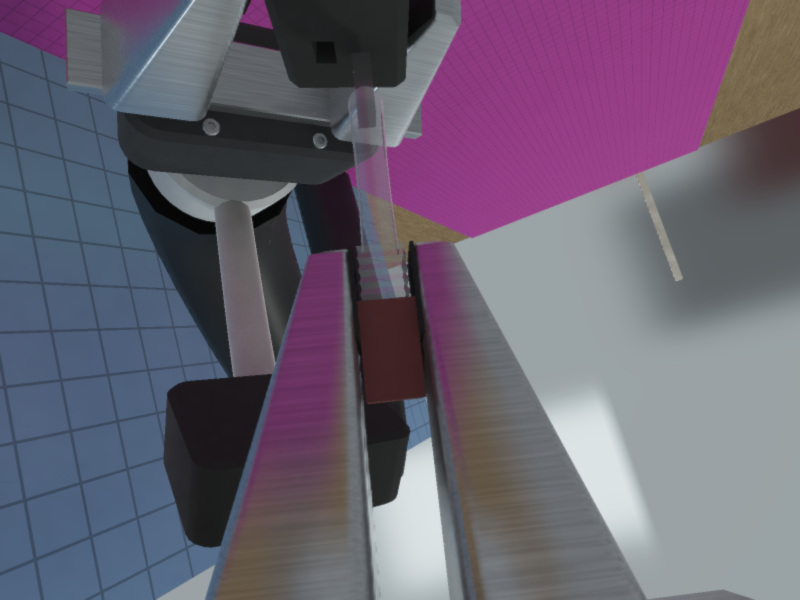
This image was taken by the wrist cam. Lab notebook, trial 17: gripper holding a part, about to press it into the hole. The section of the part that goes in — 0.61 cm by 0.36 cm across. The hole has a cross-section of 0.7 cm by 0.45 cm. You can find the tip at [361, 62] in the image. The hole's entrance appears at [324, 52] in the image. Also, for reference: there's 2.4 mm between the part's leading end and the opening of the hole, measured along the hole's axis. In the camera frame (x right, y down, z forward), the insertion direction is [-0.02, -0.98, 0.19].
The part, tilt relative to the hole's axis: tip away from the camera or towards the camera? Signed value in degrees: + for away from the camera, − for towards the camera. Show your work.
If it were straight, the part would be seen about 55° from end-on
It's seen about 54° from end-on
Its back end leans 55 - 54 = 1° towards the camera, so its tip points away from the camera
Final answer: 1
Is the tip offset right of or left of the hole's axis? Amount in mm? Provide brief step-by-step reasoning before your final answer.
Tip at [361, 62], hole at [324, 52]
Gap along the axis ≈ 2.4 mm
Pushed straight in, it lands at [361, 51]
Its miss has a component of 36.5 px right
Scale that way ≈ 4.87 px/mm
Offset = 36.5 / 4.87 = 7.5 mm
Final answer: right, 7.5 mm
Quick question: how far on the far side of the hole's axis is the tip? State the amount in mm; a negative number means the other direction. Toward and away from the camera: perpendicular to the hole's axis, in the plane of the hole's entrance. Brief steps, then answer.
Tip at [361, 62], hole at [324, 52]
Gap along the axis ≈ 2.4 mm
Pushed straight in, it lands at [361, 51]
Its miss has a component of 3.1 px towards the camera
Scale that way ≈ 3.16 px/mm
Offset = 3.1 / 3.16 = 1.0 mm
Final answer: -1.0
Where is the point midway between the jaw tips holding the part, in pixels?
[381, 256]
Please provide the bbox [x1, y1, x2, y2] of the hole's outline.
[311, 41, 337, 63]
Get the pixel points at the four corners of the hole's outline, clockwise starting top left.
[311, 41], [333, 41], [337, 63], [316, 63]
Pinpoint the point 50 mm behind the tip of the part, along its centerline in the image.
[385, 298]
